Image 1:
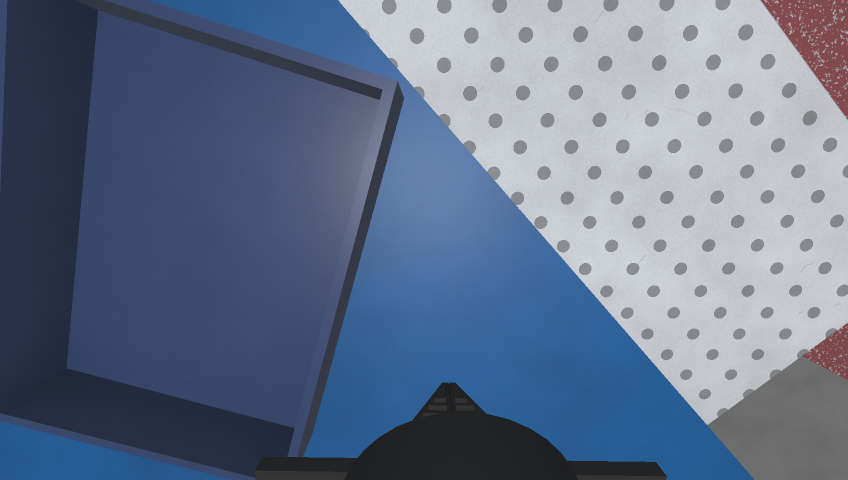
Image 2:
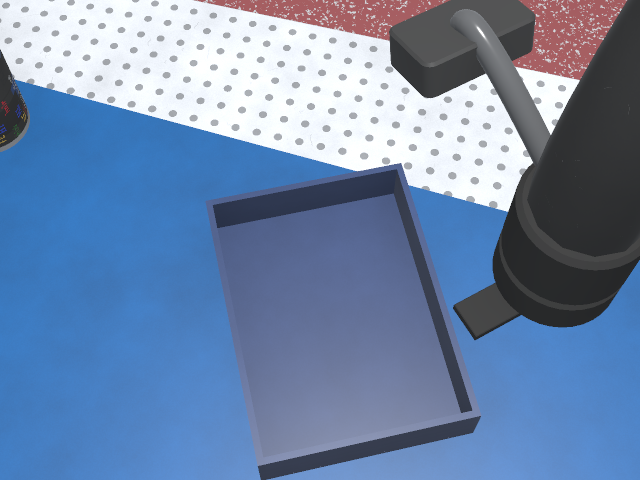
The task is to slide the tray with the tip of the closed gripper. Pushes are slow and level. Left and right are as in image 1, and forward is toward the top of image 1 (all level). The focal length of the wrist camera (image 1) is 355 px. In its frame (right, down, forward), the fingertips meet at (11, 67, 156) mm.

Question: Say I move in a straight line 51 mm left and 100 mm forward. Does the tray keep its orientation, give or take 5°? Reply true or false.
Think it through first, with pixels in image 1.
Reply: The push goes from (448, 391) to (318, 158).
In image 1, it goes mostly up.
The center of mass is at (204, 251). Projected to the push's height, it's at (188, 258).
The push's line passes right of the center of mass.
Pushing up, right of the center of mass, turns it counterclockwise.
Answer: false

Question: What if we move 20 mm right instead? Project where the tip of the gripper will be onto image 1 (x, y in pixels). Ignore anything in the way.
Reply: (493, 392)

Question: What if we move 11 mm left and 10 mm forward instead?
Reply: (424, 370)
